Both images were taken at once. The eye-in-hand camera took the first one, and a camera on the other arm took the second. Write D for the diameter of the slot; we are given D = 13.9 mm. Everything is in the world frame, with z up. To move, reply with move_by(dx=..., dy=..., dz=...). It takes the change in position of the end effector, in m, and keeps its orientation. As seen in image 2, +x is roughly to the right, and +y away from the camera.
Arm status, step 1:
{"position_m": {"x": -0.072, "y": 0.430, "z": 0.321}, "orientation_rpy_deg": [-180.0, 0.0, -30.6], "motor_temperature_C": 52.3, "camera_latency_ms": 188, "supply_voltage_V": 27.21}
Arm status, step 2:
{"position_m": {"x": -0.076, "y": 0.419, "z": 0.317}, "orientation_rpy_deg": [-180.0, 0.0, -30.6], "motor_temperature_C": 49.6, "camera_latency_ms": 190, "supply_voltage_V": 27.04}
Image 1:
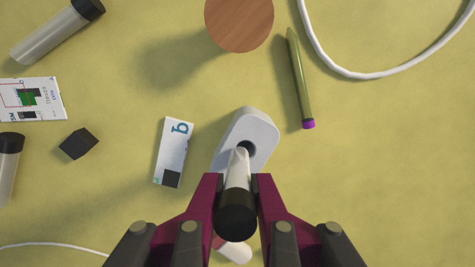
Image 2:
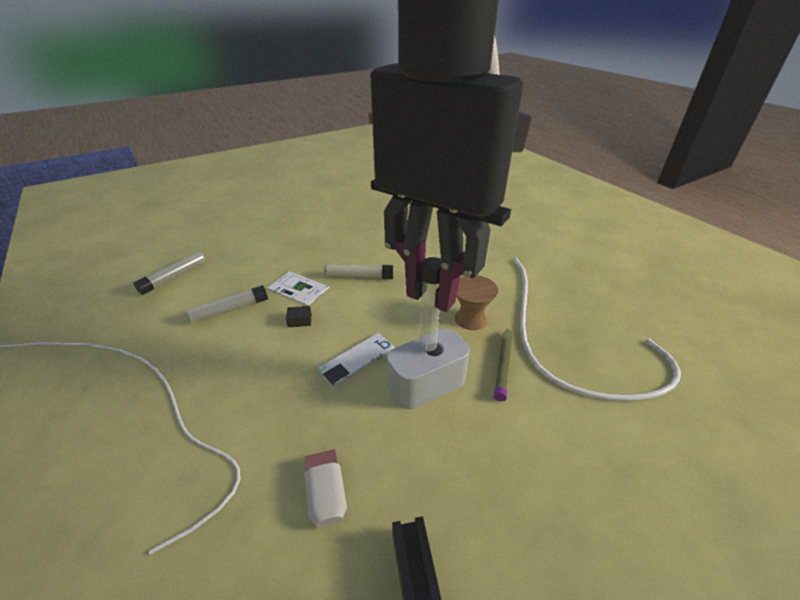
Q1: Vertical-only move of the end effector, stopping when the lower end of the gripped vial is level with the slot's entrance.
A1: move_by(dx=0.000, dy=0.000, dz=-0.003)
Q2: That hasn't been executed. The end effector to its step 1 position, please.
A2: move_by(dx=0.004, dy=0.011, dz=0.004)
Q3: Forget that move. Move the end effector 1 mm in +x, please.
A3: move_by(dx=0.001, dy=0.000, dz=0.000)
